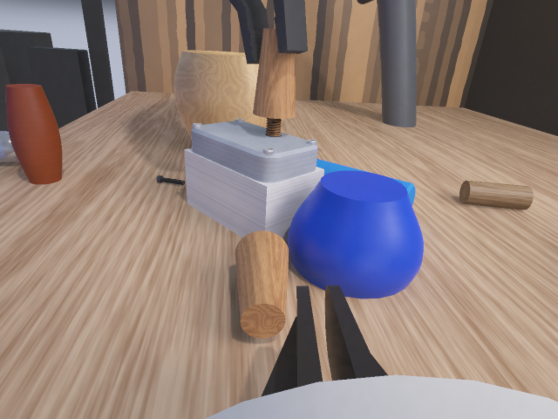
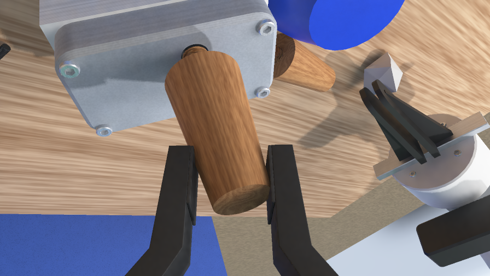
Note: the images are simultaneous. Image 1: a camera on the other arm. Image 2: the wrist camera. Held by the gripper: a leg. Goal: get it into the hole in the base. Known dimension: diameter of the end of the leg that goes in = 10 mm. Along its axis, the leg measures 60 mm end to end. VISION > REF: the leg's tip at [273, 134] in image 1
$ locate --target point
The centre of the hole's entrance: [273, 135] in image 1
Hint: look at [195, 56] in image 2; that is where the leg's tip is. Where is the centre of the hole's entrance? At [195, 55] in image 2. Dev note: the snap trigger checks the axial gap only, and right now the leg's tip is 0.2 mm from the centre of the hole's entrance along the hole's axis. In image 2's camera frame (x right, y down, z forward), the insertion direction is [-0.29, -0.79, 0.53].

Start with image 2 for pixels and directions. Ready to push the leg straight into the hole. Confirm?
Yes. It's lined up and straight, so push it straight in.
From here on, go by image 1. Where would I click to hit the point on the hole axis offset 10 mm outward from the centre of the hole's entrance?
[274, 119]
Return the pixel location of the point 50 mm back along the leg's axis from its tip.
[277, 49]
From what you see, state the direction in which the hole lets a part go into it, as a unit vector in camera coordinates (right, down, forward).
[-0.07, 0.90, 0.42]
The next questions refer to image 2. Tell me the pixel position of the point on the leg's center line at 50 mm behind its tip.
[232, 169]
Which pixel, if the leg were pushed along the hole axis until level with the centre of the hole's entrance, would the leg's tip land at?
[195, 55]
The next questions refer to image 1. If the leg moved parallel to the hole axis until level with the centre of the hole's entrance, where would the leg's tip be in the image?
[273, 135]
